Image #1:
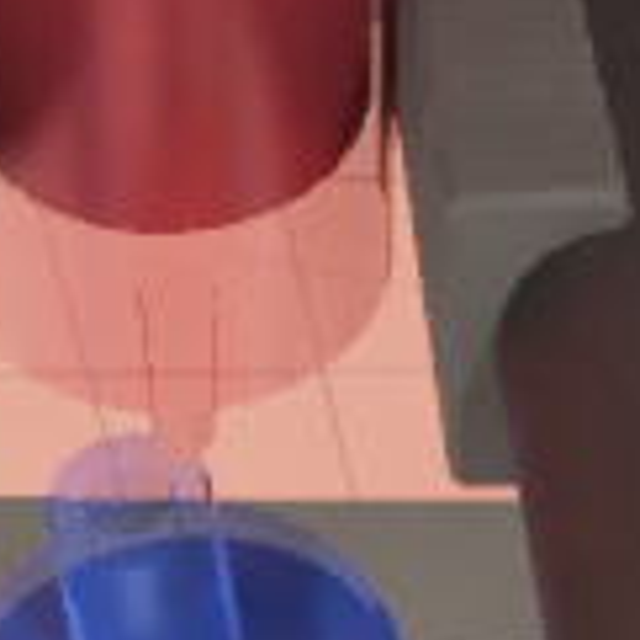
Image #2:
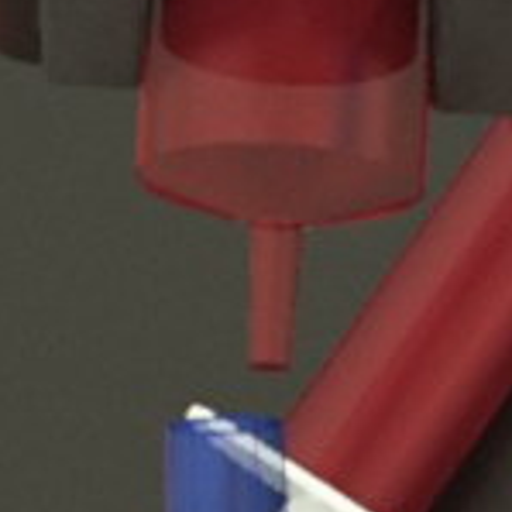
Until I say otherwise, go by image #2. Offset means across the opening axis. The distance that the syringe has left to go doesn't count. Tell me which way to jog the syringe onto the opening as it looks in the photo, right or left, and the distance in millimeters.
Left, 3.4 millimeters
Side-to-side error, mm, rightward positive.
3.4 mm
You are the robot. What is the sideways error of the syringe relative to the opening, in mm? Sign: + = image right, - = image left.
+3.4 mm
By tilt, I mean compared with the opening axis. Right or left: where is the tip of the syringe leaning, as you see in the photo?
left
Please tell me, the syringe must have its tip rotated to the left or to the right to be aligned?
To the right.
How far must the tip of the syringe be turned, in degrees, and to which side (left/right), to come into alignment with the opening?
6 degrees, right
